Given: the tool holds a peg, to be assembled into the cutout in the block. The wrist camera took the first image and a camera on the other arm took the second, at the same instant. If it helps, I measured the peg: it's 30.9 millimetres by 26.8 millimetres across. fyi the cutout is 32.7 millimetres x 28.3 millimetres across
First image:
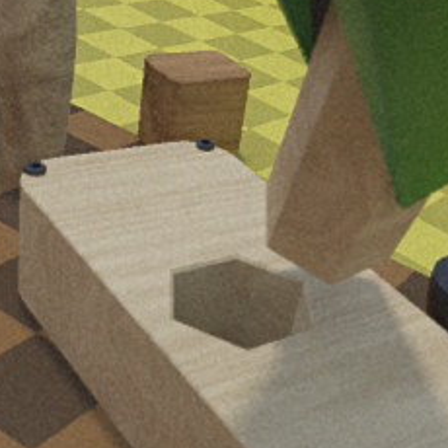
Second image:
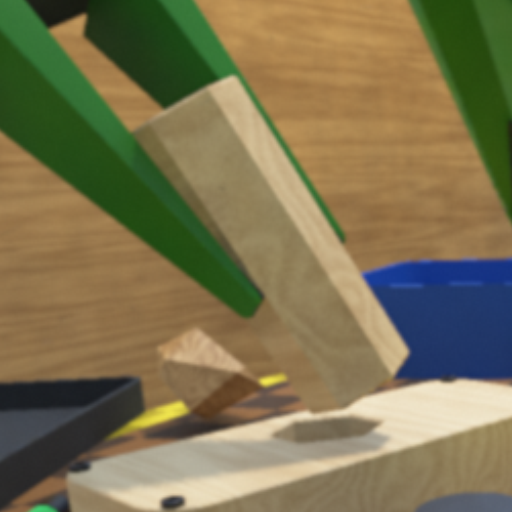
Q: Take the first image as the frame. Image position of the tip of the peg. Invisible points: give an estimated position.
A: (327, 223)

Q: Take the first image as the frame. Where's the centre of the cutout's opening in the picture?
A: (241, 298)

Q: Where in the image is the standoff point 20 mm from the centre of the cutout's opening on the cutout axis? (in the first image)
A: (256, 217)

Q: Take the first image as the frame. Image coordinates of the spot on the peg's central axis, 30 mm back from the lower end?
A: (367, 141)

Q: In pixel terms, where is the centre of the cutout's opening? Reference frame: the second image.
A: (326, 427)

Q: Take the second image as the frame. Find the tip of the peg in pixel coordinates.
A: (361, 384)

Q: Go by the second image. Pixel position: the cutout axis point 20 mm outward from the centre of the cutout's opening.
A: (319, 358)

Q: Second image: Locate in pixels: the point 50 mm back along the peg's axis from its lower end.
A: (254, 221)

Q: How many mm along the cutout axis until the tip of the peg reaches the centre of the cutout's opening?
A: 15 mm

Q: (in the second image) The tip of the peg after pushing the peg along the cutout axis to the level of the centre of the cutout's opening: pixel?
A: (366, 437)

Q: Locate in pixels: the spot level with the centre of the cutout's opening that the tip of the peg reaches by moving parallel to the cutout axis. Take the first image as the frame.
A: (314, 280)

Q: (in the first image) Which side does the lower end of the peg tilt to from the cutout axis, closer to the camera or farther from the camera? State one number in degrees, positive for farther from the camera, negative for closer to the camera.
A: 26.9

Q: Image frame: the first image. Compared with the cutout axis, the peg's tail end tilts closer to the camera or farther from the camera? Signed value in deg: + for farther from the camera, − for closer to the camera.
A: -26.9

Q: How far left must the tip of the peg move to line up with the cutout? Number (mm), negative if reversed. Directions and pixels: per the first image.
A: 15

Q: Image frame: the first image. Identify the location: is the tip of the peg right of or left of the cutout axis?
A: Right

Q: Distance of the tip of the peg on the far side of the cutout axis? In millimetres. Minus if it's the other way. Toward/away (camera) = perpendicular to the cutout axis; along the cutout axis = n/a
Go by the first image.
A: 12

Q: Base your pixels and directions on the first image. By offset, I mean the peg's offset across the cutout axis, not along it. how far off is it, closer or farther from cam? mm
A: farther, 12 mm

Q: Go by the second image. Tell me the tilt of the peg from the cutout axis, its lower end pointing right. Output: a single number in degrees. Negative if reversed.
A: 27.3

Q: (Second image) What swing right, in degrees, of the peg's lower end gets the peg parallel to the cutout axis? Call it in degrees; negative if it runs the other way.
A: -27.3
